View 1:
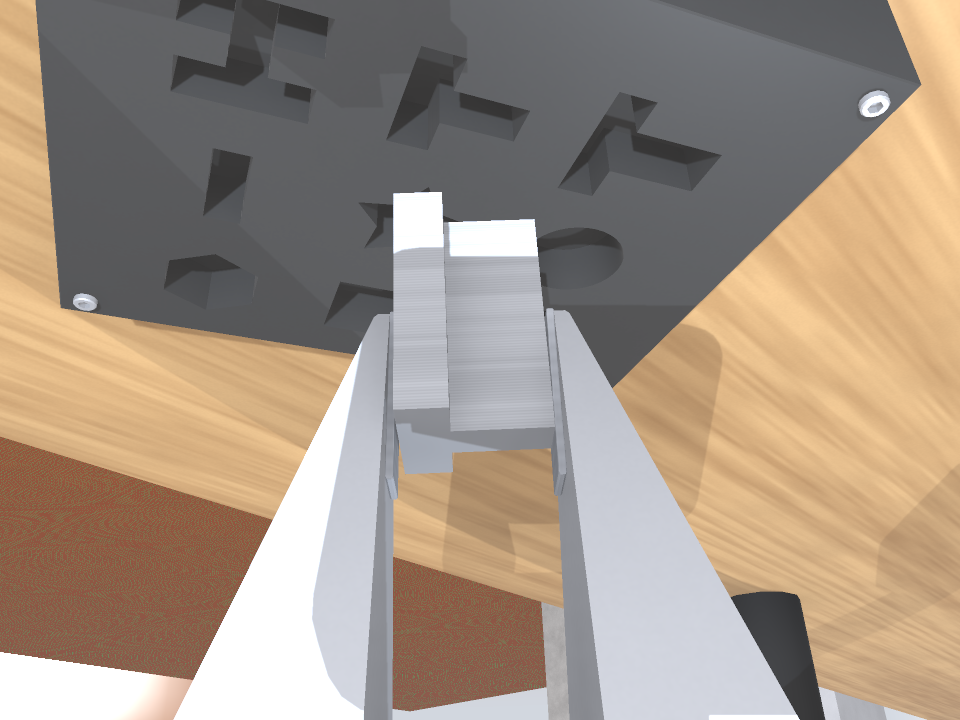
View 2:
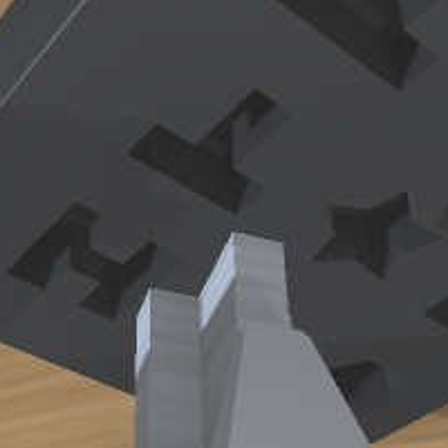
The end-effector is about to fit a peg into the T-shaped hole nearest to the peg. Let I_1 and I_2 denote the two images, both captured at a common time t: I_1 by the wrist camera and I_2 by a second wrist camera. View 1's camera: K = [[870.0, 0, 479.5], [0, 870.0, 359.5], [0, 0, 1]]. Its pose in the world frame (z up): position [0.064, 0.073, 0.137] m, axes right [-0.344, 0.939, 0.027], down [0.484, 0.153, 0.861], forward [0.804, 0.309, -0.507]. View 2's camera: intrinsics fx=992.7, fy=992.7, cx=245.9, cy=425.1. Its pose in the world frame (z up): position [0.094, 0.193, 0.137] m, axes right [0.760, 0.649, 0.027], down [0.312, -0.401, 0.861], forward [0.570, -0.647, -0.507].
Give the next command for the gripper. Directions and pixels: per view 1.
Turn the peg 20° clockwise, as seen from its tail end. Then push it straight in.
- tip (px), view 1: (466, 235)
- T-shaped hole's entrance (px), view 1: (463, 111)
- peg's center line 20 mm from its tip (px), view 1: (471, 345)
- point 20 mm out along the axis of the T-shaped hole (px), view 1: (465, 200)
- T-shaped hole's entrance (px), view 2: (227, 145)
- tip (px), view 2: (230, 287)
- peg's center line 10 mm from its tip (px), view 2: (233, 346)
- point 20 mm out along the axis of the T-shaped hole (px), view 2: (229, 247)
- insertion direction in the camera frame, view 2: [-0.03, -0.86, 0.51]
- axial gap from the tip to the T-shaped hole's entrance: 27 mm
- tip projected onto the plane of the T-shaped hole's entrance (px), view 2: (227, 146)
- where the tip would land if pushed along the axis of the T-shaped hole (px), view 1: (463, 111)
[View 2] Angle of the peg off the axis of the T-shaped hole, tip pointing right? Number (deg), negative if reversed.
-1
